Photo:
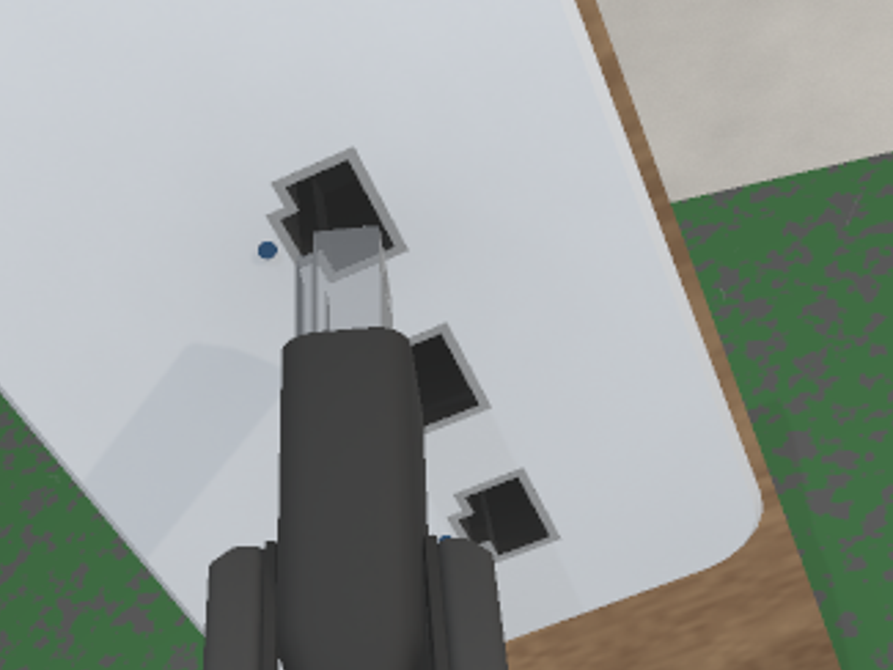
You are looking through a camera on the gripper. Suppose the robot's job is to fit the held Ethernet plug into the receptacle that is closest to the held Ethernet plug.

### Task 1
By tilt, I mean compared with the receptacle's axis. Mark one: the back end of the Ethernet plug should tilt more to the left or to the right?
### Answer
right
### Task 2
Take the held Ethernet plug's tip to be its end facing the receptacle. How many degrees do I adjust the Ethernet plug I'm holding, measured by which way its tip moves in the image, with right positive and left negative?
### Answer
-6.4°
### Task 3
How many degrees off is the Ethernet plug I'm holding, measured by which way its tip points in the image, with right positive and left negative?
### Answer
6.4°
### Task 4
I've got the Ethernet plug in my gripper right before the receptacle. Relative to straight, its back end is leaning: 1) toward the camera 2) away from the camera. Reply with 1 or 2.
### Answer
2
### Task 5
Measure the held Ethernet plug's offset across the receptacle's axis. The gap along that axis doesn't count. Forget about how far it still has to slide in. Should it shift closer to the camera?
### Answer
Yes
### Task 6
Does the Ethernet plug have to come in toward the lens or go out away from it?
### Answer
in
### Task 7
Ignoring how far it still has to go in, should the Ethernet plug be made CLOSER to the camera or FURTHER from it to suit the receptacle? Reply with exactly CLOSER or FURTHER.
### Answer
CLOSER
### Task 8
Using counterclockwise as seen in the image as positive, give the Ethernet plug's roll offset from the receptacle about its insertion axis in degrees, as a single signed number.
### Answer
-16.0
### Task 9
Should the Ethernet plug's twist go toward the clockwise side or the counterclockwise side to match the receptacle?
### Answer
counterclockwise
